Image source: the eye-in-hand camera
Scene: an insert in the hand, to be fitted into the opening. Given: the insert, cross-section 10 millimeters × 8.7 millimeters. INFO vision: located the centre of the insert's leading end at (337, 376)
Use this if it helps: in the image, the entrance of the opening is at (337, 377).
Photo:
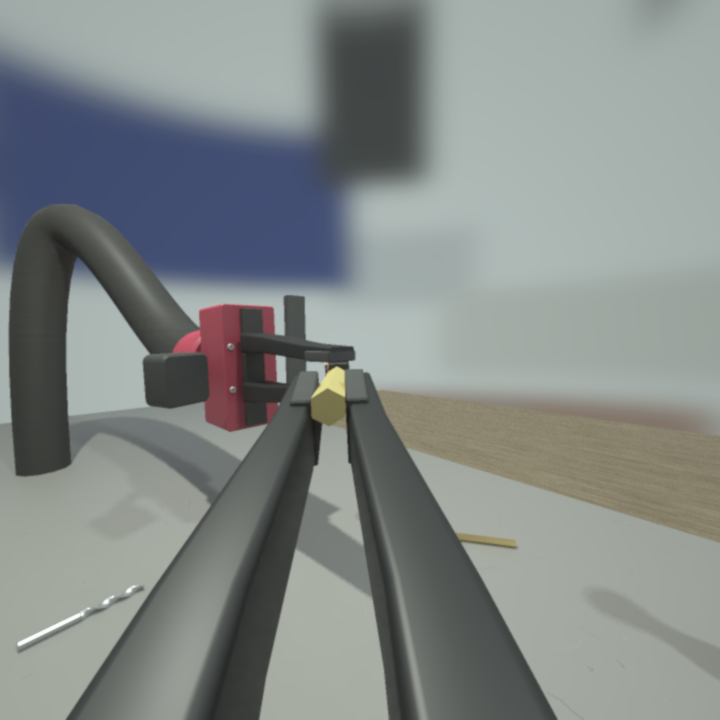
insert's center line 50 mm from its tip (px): (333, 388)
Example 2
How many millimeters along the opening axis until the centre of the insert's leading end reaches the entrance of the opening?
Unclear from nearly end-on: probably 0 to 11 mm. A side view would settle it.
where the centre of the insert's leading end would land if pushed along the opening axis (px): (337, 375)
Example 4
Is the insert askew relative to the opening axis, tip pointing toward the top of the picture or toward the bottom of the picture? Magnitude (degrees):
0 degrees
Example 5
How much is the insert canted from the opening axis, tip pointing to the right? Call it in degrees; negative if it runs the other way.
0
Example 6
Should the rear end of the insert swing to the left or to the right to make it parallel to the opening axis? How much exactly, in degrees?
0 degrees
